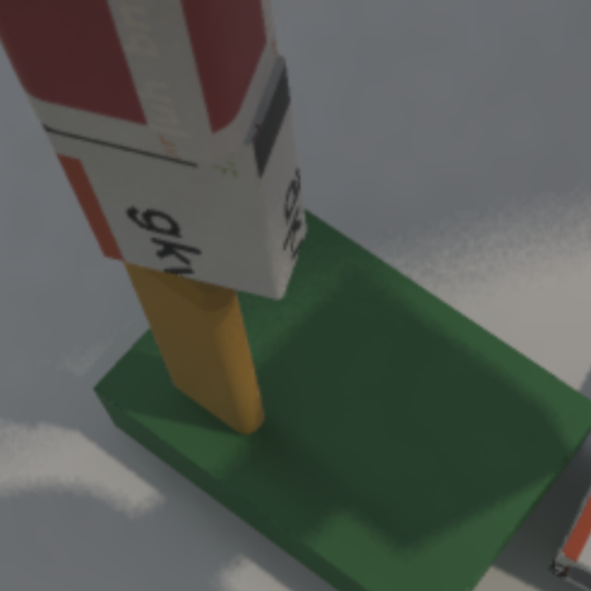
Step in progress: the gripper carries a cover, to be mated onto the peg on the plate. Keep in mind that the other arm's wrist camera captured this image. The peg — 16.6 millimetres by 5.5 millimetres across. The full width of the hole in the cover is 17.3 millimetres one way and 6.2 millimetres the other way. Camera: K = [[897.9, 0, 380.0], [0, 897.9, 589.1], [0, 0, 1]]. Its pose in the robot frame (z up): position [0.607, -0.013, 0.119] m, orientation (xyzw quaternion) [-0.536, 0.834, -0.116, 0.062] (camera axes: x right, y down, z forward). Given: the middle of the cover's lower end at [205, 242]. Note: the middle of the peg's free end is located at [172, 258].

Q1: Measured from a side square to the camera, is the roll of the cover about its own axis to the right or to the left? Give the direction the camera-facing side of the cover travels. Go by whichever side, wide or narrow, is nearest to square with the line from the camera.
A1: left

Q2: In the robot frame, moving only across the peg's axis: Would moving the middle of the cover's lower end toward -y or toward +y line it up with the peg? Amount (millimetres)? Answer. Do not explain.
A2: +y, 4 mm

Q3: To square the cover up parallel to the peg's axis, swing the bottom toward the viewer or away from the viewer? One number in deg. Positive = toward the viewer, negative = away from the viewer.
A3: -1

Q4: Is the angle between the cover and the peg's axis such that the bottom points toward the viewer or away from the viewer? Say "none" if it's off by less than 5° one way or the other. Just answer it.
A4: none

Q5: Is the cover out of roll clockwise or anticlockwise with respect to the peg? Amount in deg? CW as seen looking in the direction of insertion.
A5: anticlockwise, 21°

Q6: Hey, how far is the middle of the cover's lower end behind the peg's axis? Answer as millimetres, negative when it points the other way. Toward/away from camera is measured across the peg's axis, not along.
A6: -4

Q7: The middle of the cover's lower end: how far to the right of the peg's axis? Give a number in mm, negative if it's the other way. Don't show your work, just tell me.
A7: 4

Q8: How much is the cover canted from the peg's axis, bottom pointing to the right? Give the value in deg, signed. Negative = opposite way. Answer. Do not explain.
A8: 1

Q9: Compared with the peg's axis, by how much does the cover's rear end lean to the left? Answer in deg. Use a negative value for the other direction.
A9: 1

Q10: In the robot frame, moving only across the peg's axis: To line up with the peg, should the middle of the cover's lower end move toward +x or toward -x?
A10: +x

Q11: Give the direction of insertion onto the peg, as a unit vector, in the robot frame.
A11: [0.00, 0.00, -1.00]

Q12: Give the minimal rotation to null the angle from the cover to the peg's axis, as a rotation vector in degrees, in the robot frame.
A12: [1, -1, 0]
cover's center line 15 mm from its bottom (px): [175, 142]
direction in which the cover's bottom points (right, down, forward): [0.00, 0.27, 0.96]
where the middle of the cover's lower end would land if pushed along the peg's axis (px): [213, 274]
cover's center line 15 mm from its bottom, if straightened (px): [179, 143]
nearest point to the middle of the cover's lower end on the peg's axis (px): [162, 225]
